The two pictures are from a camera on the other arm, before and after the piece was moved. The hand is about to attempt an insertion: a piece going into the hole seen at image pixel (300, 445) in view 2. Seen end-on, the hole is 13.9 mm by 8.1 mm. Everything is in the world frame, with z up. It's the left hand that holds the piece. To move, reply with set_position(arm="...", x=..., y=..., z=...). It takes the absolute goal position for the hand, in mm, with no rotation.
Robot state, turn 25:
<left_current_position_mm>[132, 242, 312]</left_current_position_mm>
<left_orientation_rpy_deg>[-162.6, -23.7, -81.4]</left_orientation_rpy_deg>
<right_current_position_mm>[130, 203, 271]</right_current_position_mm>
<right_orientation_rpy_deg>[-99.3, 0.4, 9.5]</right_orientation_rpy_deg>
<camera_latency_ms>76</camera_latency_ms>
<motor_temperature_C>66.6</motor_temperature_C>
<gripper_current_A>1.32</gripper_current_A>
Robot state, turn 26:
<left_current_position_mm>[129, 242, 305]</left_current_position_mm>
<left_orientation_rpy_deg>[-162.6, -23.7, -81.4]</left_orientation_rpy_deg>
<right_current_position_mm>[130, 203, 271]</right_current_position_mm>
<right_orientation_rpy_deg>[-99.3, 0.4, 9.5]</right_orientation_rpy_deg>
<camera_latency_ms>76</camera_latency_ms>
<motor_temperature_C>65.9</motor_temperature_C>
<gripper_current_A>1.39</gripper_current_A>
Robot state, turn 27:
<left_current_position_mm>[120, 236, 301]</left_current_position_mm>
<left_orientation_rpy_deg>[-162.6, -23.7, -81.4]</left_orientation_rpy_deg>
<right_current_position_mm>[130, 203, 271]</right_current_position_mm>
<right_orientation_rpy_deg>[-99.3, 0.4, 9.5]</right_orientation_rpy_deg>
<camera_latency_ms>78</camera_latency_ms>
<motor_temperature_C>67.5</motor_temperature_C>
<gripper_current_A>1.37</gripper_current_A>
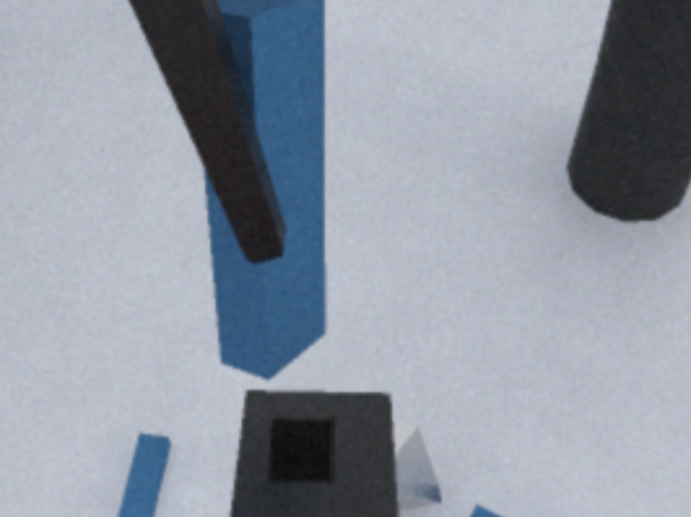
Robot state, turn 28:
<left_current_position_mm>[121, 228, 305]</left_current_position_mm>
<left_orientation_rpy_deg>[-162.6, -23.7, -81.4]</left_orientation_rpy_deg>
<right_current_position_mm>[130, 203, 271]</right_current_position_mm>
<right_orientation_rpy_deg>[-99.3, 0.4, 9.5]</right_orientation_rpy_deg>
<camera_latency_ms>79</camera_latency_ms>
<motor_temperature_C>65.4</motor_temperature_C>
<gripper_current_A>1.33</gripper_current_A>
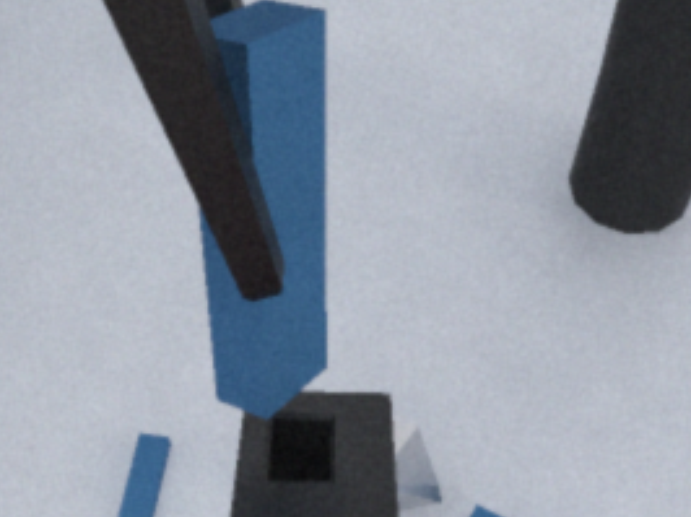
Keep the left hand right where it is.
set_position(arm="left", x=121, y=228, z=305)
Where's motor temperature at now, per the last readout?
65.4 C
